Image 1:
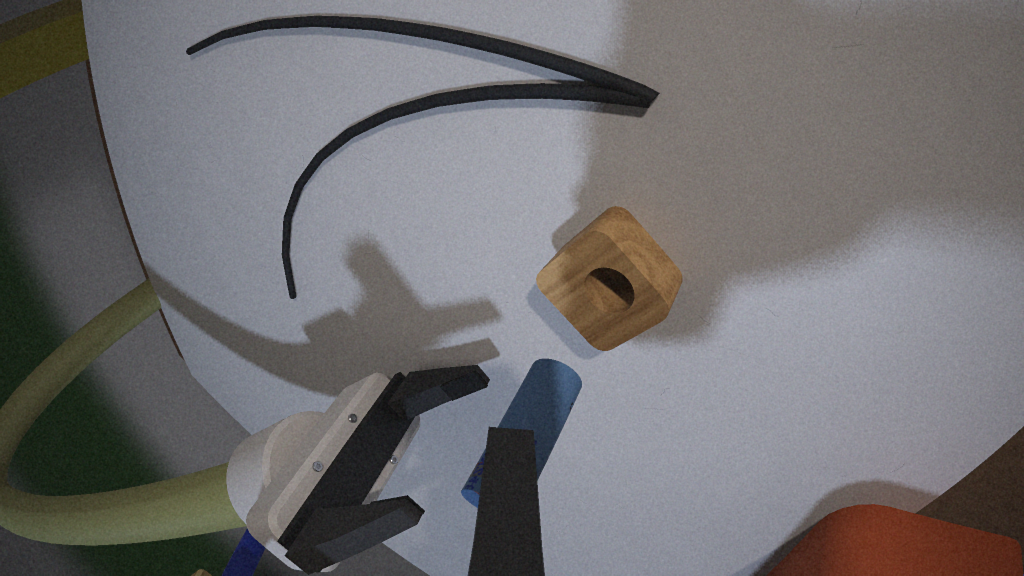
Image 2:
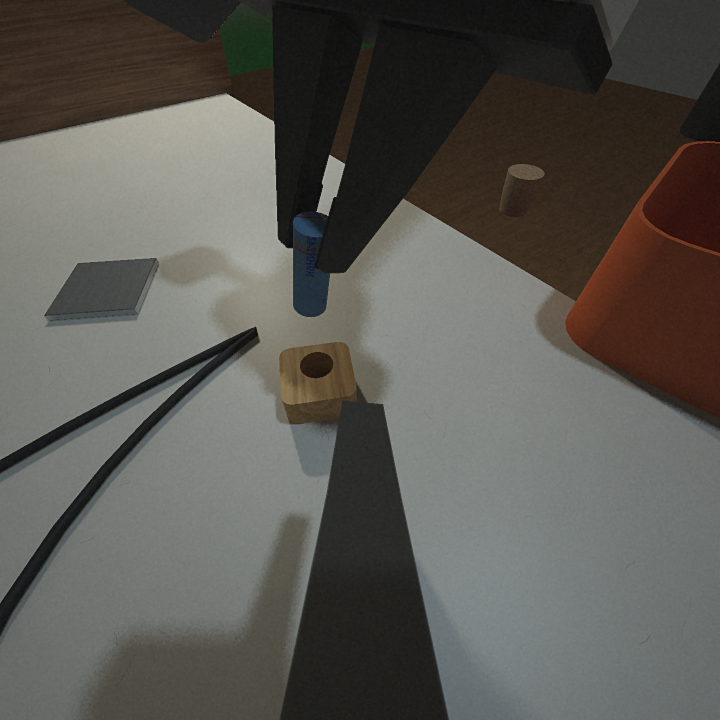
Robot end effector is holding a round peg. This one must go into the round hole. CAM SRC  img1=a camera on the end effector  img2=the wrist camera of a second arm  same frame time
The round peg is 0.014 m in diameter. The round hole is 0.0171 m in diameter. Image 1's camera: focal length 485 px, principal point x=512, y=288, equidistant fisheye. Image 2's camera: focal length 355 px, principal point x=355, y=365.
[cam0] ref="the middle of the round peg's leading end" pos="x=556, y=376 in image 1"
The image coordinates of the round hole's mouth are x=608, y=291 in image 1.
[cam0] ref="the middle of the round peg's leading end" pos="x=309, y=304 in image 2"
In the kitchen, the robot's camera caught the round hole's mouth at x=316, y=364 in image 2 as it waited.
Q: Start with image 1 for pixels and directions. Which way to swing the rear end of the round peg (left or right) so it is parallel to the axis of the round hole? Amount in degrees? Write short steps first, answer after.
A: Tip at x=556, y=376
10 mm back along its center line: x=541, y=407
If it were straight, that would be at x=538, y=402
The difference has a component of 4.7 px right
At about 4.07 px/mm, that's 4.7 / 4.07 = 1.2 mm
Its rear end leans asin(1.2 / 10) = 7° that way, so its tip points left
Answer: Left, 7°
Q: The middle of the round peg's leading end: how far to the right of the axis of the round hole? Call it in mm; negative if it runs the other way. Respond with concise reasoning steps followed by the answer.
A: Tip at x=556, y=376, round hole at x=608, y=291
Gap along the axis ≈ 40.5 mm
Pushed straight in, it lands at x=611, y=293
Its miss has a component of 3.7 px right
Scale that way ≈ 3.15 px/mm
Offset = 3.7 / 3.15 = 1.2 mm
Answer: 1.2
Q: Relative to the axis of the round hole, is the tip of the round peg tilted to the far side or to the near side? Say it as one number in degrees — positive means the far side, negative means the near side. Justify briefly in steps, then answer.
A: If it were straight, the round peg would be seen about 50° from end-on
It's seen about 58° from end-on
Its rear end leans 58 - 50 = 8° to the far side, so its tip points to the near side
Answer: -8
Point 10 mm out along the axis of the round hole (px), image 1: x=597, y=308
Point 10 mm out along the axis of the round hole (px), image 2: x=314, y=352
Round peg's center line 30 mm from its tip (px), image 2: x=313, y=244
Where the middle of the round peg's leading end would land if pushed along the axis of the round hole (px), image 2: x=319, y=364
